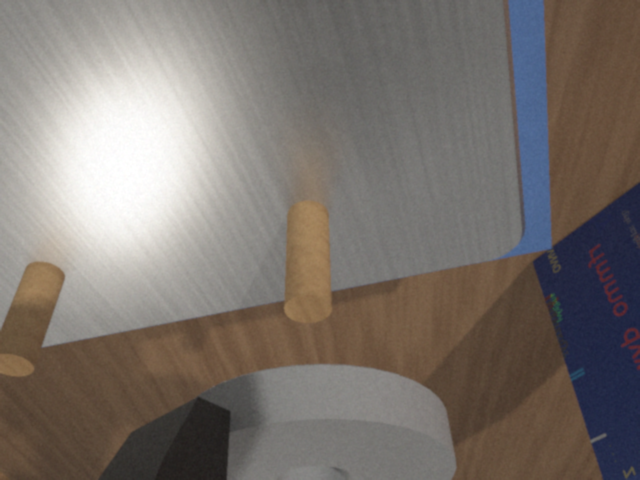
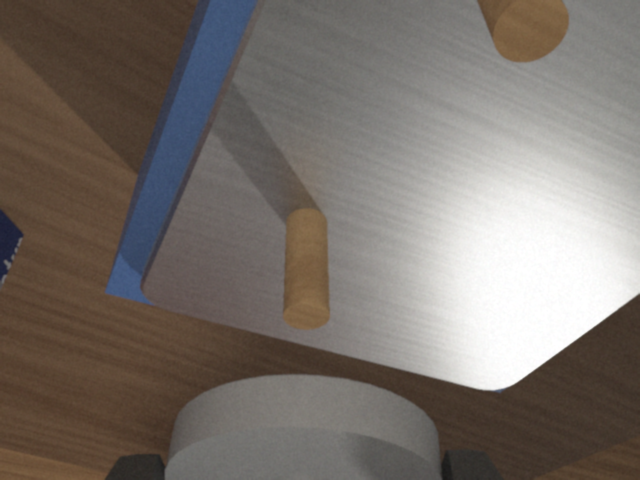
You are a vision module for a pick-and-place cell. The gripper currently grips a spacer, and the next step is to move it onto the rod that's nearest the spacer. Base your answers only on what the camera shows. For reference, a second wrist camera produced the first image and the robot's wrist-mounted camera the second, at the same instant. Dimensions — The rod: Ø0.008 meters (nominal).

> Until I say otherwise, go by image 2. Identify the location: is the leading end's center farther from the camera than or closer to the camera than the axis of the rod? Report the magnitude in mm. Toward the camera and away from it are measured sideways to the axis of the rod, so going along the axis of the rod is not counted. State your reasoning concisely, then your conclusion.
Image 2: leading end at (306,440), rod at (306,316)
Image 1: leading end at (312,430), rod at (308,309)
Let g be the gap along the axis, d the offset away from image 2's camera, and s the offset to the right in image 2
s ≈ 0.0 mm
In image 2 it looks 18.1 mm out along the axis: 0.81 g + 0.58 d = 18.1
In image 1 it looks 17.2 mm out along the axis: 0.81 g - 0.4 d - 0.44 s = 17.2
Solving: g = 21.7 mm, d = 0.9 mm
Answer: farther, 0.9 mm
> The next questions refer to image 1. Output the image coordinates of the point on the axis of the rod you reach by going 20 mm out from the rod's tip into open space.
(308,421)
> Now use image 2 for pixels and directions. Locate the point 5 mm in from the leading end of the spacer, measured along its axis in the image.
(304,474)
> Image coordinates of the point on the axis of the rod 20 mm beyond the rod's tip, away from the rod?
(306,427)
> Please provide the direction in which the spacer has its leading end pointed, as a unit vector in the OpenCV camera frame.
[0.03, -0.74, 0.67]
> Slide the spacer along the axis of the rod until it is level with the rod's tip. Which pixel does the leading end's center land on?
(306,319)
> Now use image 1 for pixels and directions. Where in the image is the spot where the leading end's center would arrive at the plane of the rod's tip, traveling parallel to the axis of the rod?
(311,307)
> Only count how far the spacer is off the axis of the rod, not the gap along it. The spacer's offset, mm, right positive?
0.6 mm
